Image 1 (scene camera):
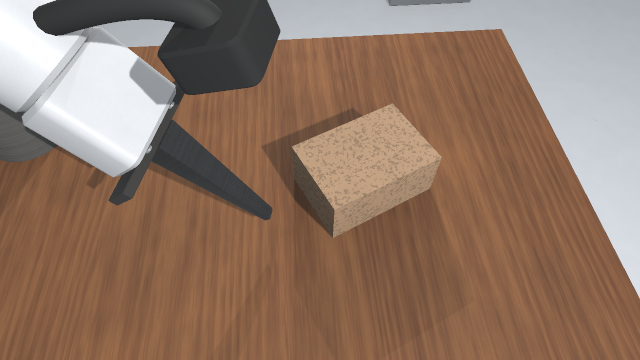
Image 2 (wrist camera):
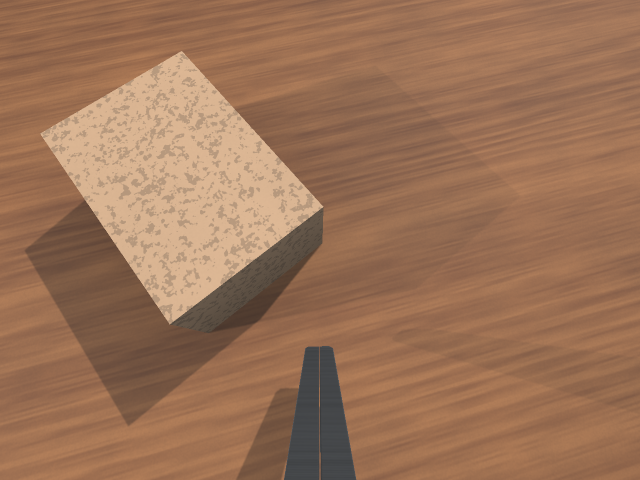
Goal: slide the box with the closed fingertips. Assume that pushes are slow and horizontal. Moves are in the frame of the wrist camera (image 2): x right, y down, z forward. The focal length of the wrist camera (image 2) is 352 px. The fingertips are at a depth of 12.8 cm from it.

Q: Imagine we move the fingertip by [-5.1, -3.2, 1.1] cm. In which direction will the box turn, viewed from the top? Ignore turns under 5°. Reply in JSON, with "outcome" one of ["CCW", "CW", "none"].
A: {"outcome": "CW"}

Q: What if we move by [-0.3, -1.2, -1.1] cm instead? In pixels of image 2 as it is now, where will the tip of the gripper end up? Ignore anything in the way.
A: [310, 324]

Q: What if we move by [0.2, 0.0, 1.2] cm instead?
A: [325, 340]
